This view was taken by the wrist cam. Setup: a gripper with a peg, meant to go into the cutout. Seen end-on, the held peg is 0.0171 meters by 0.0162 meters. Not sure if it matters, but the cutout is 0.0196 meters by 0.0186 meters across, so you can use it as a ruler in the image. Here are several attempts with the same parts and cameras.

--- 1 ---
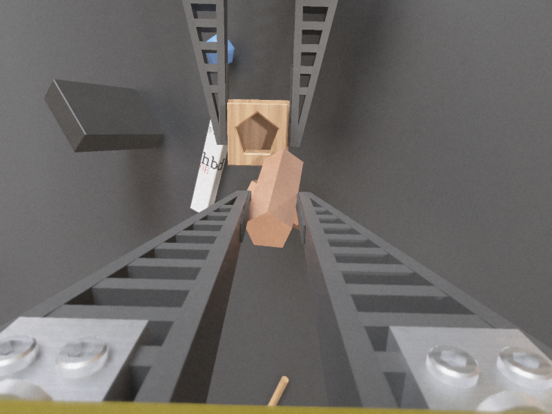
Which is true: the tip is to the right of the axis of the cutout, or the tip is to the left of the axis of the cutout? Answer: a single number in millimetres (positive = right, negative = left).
+12.4

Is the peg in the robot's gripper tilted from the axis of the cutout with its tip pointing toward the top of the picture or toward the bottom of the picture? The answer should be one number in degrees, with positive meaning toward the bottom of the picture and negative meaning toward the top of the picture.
-22.0

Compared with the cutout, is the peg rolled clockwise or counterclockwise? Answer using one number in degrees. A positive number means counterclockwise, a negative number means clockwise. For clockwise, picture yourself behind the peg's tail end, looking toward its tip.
0.0

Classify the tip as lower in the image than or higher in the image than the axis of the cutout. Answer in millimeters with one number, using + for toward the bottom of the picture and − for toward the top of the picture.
+12.1

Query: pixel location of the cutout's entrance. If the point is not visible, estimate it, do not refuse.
[257, 135]

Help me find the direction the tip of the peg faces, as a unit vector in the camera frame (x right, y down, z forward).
[0.15, -0.62, 0.77]

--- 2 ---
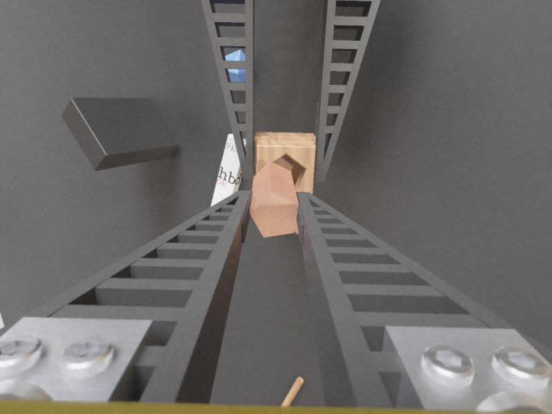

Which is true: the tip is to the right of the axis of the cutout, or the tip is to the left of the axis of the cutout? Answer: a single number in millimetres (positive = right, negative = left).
-5.7

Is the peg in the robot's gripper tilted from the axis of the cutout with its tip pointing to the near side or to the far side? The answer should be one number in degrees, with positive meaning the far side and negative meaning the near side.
+0.4

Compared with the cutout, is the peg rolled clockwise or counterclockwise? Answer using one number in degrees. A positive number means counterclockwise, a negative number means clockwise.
+10.3

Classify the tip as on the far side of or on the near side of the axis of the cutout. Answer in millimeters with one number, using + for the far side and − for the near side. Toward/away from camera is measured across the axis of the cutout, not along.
-1.1

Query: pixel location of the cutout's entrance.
[285, 175]

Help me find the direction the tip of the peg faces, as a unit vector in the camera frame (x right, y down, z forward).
[-0.02, -0.36, 0.93]

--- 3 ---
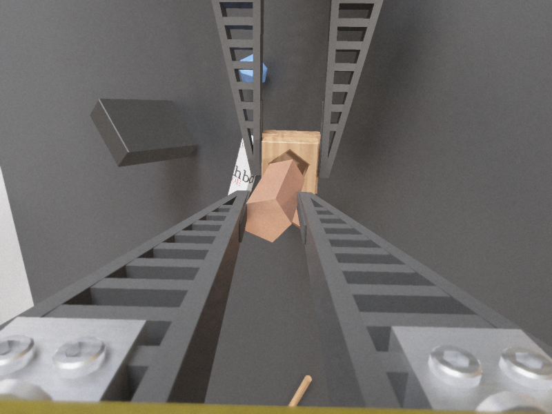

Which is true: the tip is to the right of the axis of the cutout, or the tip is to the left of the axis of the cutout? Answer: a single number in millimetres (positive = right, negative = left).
-1.0

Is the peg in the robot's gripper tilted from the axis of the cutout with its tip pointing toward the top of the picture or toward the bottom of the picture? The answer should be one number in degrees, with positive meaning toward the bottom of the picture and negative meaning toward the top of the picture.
-5.2

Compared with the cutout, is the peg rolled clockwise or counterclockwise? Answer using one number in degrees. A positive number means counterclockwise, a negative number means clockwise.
-20.9

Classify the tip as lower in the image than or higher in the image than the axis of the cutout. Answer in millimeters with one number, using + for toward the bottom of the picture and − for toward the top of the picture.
-2.0

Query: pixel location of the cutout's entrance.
[289, 170]

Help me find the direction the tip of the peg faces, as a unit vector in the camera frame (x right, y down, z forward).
[0.18, -0.43, 0.89]

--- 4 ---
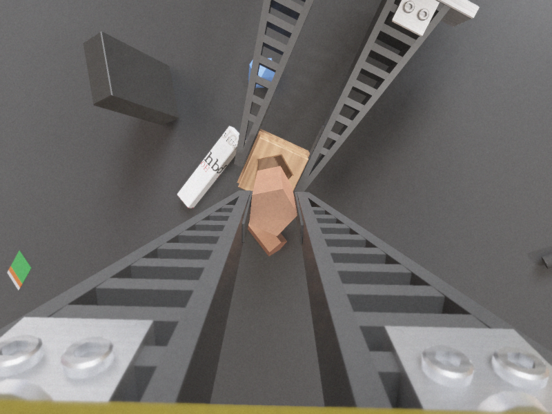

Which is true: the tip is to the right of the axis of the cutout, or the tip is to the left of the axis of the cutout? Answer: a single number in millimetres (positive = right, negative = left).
-0.1

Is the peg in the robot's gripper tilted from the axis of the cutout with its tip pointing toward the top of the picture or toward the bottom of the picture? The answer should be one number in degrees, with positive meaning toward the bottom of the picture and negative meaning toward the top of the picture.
0.0

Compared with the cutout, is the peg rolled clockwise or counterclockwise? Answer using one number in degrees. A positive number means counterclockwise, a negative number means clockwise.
0.0

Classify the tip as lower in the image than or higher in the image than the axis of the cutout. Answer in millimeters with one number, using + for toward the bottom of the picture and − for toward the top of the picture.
-0.3

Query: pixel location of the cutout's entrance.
[272, 173]

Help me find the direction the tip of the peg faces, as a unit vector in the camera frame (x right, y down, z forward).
[0.00, -0.29, 0.96]

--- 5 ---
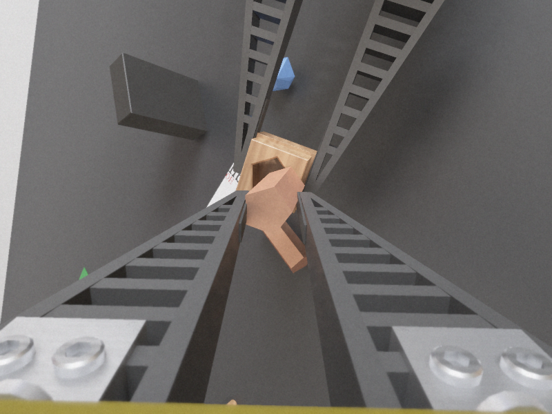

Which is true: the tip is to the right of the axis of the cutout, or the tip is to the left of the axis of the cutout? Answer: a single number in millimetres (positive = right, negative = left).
+7.5

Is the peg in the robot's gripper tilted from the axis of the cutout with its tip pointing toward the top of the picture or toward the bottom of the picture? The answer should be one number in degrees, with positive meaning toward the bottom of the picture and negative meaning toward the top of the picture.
-0.8

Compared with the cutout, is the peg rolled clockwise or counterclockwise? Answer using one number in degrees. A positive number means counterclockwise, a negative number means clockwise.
+1.0

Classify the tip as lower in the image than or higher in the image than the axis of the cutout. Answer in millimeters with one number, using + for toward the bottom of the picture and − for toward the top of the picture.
+2.2

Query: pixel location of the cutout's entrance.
[269, 178]

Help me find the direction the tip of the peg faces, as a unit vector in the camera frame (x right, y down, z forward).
[0.18, -0.27, 0.95]

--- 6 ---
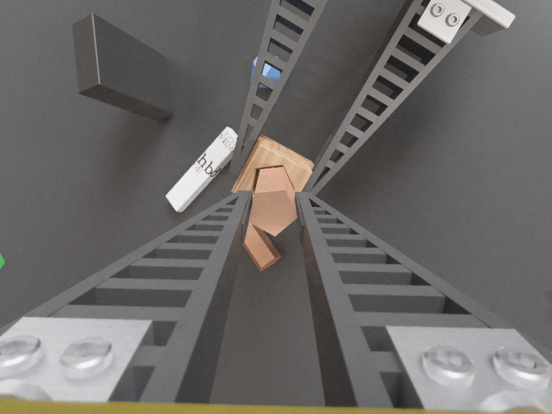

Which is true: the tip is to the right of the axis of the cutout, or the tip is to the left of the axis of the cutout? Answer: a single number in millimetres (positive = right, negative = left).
+0.9

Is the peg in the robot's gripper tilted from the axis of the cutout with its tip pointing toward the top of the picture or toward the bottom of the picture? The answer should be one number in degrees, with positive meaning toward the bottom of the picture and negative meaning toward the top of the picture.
0.0

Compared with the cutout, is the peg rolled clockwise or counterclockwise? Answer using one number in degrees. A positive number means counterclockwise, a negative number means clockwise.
-1.7

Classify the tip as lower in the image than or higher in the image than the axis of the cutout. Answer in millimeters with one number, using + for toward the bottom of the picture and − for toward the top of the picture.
-1.5

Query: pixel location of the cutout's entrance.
[271, 185]

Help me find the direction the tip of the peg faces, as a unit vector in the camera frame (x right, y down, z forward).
[0.01, -0.29, 0.96]

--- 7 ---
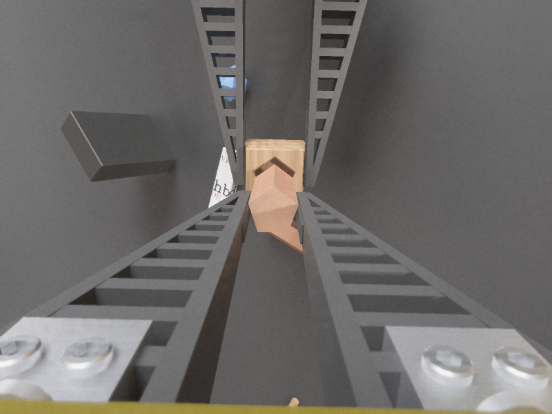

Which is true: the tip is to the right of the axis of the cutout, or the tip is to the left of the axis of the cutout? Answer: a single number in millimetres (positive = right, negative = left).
0.0

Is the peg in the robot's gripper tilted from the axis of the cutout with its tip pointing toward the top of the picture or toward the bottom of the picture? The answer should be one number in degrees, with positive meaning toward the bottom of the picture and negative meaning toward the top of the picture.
0.0

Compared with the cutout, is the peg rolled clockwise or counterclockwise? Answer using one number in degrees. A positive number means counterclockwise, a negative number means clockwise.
0.0

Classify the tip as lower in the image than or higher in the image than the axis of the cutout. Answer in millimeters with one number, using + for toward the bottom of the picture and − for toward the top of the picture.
0.0

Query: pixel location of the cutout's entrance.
[274, 179]

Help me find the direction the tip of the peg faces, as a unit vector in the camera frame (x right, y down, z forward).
[0.01, -0.29, 0.96]

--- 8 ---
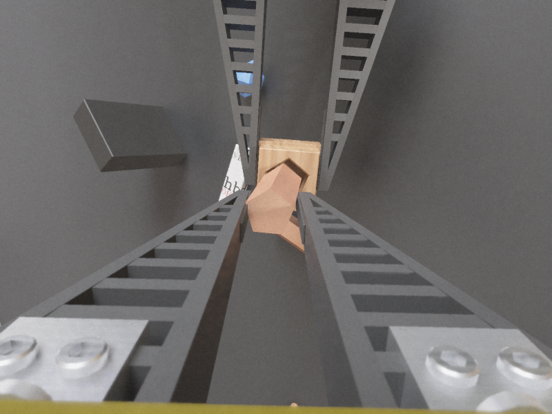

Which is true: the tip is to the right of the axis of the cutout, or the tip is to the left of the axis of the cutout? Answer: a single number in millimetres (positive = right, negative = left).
-2.0

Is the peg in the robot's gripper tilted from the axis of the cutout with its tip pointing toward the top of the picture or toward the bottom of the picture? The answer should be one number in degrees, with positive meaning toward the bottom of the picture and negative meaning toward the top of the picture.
-0.9

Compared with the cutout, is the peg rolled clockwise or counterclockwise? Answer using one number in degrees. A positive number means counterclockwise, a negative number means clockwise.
+1.1

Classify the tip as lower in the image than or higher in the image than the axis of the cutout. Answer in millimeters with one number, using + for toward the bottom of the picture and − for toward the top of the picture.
-0.1

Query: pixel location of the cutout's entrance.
[287, 181]

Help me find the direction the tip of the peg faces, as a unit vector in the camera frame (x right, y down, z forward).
[0.13, -0.31, 0.94]
